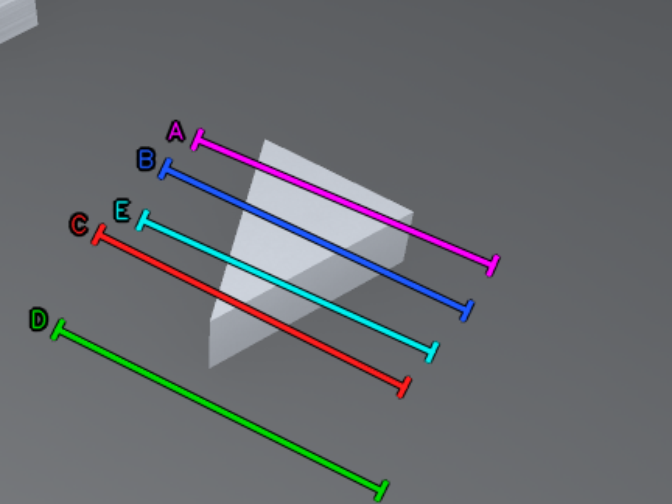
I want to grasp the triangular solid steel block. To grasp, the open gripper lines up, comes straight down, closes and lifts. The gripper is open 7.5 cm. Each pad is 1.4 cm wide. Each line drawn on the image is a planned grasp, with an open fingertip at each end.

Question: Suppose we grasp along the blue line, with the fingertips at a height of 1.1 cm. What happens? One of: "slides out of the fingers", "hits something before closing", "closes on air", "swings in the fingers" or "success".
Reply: success
